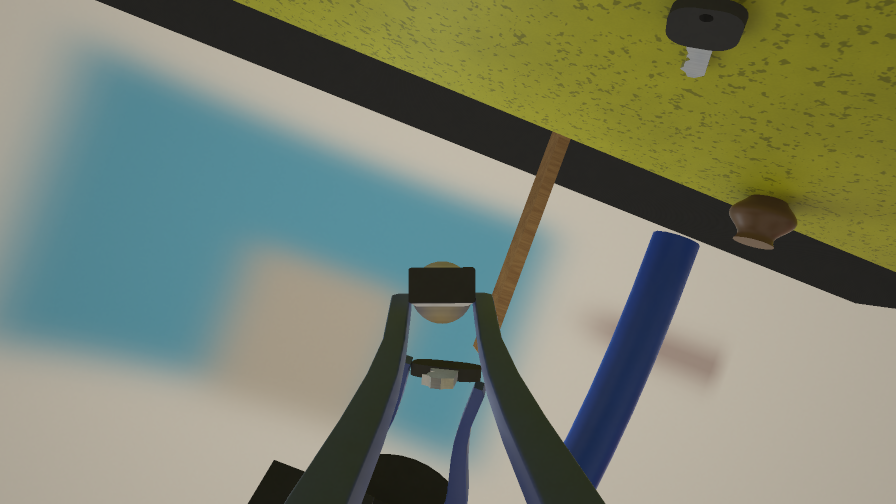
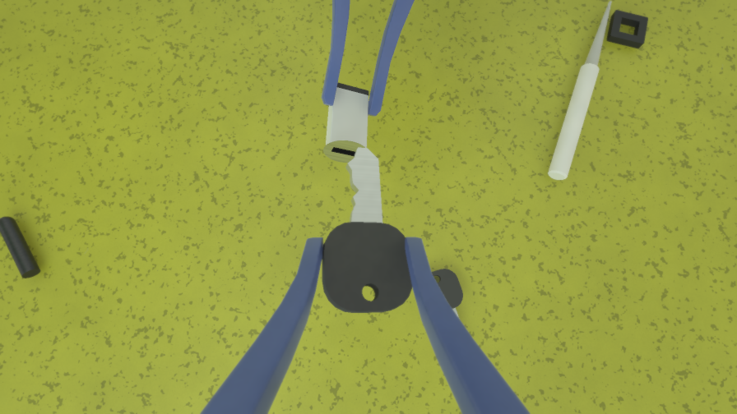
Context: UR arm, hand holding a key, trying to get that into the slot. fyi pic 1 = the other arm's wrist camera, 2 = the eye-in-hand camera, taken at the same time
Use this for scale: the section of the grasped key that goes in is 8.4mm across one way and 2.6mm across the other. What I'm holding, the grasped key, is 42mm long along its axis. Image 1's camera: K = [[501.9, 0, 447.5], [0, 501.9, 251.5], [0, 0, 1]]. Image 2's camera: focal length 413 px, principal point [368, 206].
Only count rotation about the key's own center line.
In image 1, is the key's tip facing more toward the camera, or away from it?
toward
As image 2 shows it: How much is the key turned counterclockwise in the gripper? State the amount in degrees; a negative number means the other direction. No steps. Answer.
-14.1
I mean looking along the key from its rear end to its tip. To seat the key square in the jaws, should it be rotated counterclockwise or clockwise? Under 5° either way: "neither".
counterclockwise
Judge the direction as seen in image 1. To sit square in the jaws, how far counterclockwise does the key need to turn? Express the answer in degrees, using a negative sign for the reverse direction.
-14.1
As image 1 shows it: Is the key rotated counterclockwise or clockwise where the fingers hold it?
counterclockwise
